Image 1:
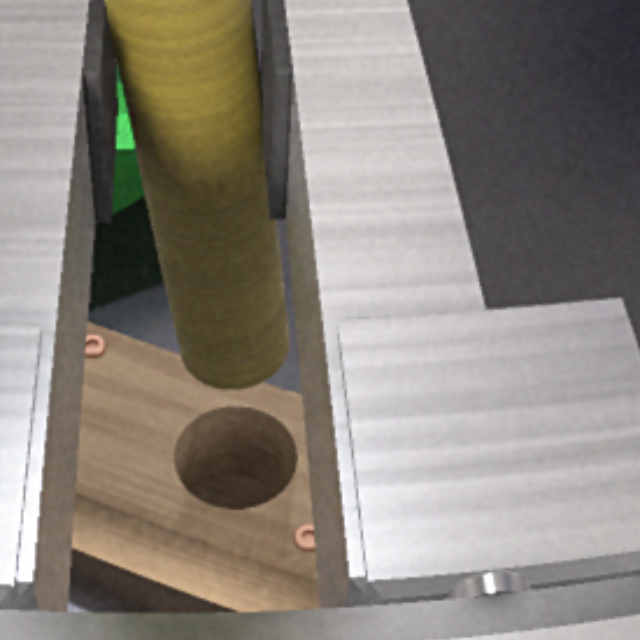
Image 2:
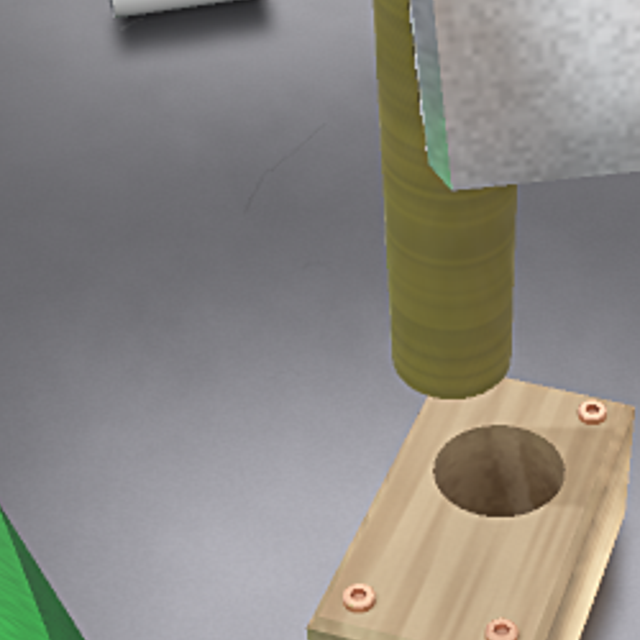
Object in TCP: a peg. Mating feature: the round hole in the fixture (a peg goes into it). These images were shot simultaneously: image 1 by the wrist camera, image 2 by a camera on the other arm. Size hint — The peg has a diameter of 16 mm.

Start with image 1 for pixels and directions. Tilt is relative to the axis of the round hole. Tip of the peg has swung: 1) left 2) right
2
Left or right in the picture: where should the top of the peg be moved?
Right
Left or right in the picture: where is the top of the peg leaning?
Left
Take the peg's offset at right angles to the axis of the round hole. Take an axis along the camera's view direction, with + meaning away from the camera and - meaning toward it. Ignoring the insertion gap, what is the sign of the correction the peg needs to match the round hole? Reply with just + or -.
-
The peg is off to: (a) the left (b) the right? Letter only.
a
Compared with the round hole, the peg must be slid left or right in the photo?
Right
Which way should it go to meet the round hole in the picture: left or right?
Right
